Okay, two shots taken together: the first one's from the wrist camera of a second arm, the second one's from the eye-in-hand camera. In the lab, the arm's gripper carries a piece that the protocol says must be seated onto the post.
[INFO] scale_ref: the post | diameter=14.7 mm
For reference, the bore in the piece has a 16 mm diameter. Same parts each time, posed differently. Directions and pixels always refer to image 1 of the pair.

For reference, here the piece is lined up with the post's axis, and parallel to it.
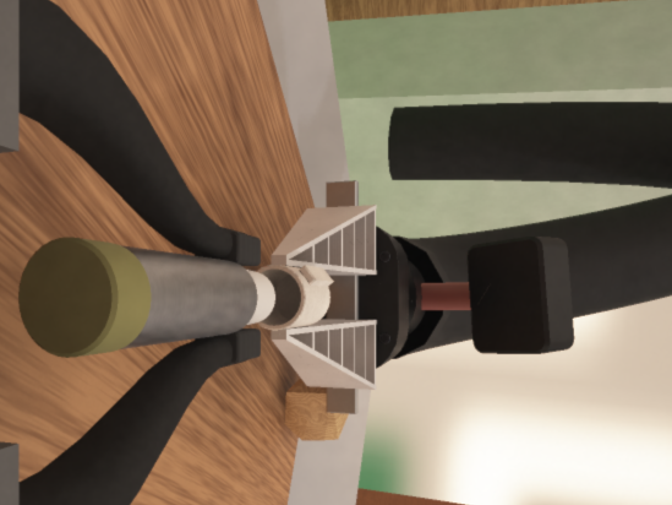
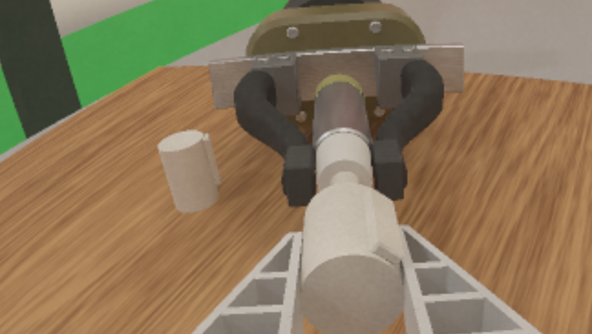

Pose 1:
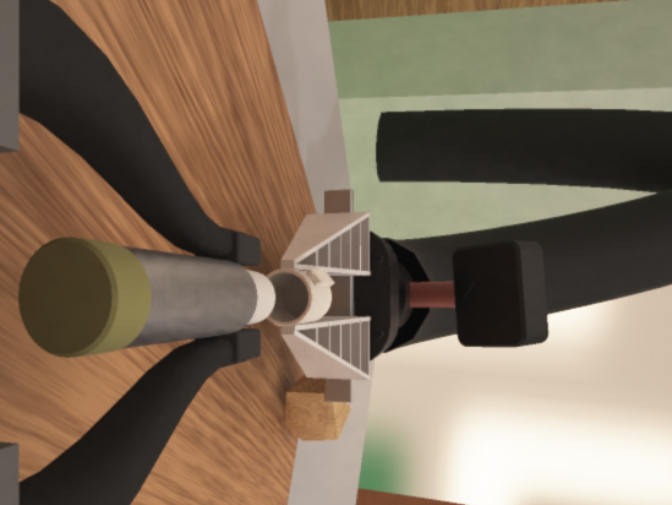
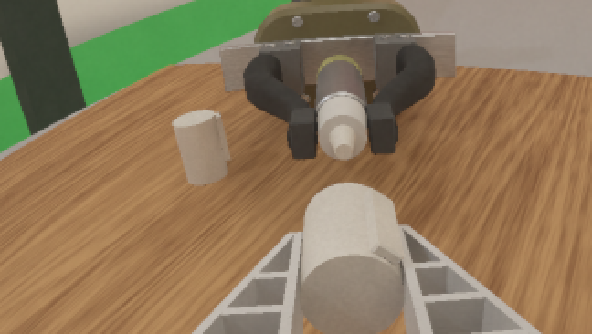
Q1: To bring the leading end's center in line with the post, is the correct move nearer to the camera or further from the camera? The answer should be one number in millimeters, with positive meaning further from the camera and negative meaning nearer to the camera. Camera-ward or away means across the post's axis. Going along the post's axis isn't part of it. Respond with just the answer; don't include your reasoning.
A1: -4.5
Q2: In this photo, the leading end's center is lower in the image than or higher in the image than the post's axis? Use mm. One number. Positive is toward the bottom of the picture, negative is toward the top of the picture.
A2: 0.0
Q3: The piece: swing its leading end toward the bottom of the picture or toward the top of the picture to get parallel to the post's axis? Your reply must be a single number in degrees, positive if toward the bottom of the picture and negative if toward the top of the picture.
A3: 0
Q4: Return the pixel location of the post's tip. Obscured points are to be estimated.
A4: (265, 297)
